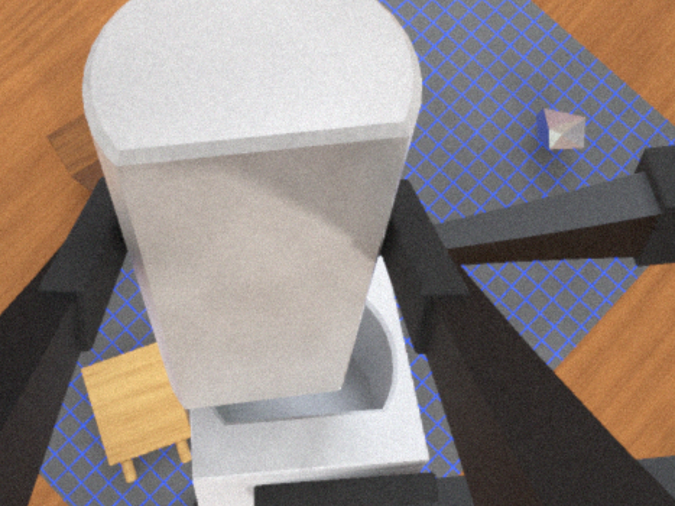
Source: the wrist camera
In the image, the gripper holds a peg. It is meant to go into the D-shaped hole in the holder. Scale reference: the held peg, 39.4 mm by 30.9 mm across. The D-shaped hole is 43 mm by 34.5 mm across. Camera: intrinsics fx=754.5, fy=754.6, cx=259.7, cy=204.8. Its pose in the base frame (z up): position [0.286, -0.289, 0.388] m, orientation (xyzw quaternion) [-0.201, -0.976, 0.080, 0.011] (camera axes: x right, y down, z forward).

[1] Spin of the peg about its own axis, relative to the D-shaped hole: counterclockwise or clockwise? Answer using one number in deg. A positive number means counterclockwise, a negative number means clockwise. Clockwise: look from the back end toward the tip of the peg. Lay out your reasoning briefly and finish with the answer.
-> Across its tip, its midline runs from (171, 361) to (340, 340)
Matched to the D-shaped hole, that would run from (171, 358) to (340, 343)
So it's rolled about 2° counterclockwise
Answer: 2

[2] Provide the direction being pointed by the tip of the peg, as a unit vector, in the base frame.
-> [0.16, 0.35, -0.92]

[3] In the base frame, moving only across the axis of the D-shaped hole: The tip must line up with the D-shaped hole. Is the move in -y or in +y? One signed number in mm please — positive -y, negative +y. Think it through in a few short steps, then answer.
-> Move right ≈ 9.2 mm, along [-0.88, 0.47, 0.01]
Move away from the camera ≈ 2.2 mm, along [-0.43, -0.80, -0.43]
y: 9.2 × 0.47 + 2.2 × -0.8 = 2.6 mm
Answer: -2.6

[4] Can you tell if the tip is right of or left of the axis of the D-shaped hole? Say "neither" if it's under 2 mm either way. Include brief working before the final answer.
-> Tip at (256, 350), D-shaped hole at (298, 357)
Gap along the axis ≈ 6.7 mm
Pushed straight in, it lands at (256, 363)
Its miss has a component of 41.1 px left
Scale that way ≈ 4.47 px/mm
Offset = 41.1 / 4.47 = 9.2 mm
Answer: left

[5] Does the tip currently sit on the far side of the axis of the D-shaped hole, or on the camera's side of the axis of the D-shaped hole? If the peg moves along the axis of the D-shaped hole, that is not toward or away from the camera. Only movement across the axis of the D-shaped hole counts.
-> camera's side

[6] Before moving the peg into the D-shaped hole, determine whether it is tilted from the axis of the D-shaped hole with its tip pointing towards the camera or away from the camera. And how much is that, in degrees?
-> away, 3 deg

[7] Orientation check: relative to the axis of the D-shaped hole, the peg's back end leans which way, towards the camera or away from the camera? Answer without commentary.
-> towards

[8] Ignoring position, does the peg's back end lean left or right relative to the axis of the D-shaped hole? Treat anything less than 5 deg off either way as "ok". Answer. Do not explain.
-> ok

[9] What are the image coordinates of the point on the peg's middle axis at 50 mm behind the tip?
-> (254, 236)

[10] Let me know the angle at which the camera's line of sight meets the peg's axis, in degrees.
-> 21 deg

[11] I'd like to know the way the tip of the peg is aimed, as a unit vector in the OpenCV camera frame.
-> [0.00, 0.53, 0.85]

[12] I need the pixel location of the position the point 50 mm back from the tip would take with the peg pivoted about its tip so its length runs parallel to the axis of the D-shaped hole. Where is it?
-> (258, 224)
